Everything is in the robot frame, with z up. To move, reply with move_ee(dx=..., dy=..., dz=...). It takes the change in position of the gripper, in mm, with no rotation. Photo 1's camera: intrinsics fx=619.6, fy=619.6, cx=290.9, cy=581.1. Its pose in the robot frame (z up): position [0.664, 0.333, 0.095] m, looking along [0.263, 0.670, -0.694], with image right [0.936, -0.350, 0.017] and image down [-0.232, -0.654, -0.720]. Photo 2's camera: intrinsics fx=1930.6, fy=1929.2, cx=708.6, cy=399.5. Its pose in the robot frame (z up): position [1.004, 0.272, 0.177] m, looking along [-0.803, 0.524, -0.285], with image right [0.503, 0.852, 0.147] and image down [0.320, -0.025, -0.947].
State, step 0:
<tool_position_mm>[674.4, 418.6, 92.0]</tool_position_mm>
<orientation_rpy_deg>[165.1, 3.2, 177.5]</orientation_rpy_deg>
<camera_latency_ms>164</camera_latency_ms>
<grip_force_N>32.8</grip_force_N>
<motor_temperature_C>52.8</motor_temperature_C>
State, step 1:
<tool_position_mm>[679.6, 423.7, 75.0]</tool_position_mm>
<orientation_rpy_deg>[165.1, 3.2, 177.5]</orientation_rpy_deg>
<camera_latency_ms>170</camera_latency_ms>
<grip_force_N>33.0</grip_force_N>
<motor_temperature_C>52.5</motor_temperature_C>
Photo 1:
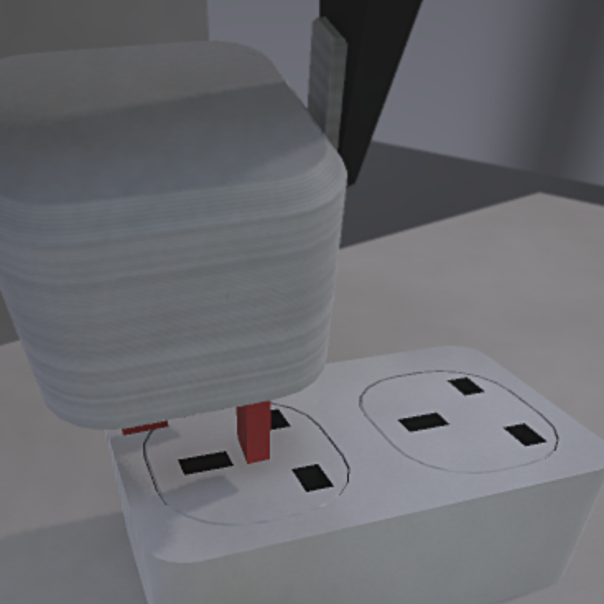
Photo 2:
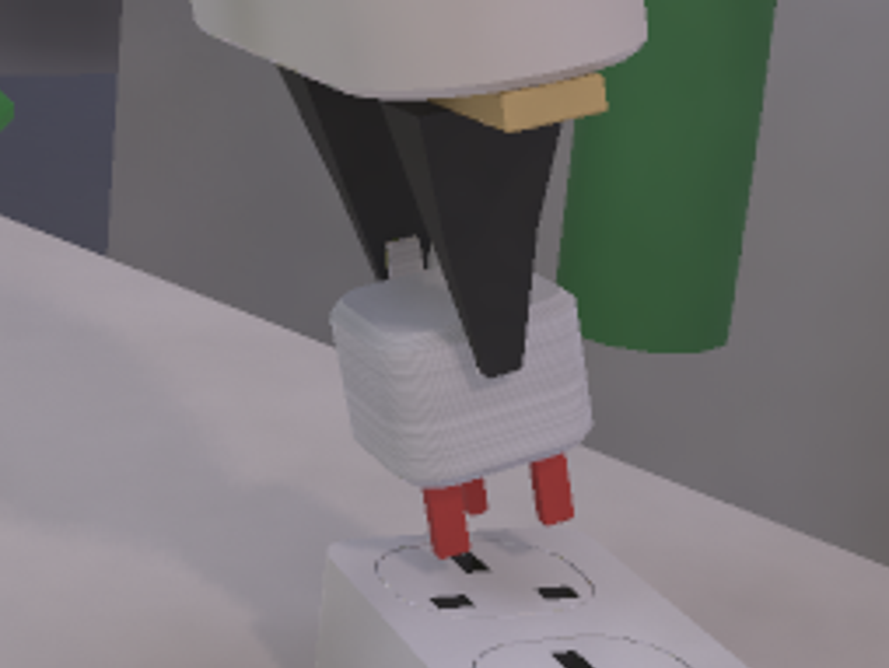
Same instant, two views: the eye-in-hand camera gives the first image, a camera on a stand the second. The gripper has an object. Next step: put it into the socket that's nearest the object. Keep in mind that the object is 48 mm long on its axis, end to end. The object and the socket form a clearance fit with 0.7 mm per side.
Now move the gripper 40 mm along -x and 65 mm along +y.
move_ee(dx=-40.0, dy=65.0, dz=0.0)

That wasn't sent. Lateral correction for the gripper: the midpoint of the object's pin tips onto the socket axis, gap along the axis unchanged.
move_ee(dx=9.6, dy=-3.7, dz=0.0)

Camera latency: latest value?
170 ms
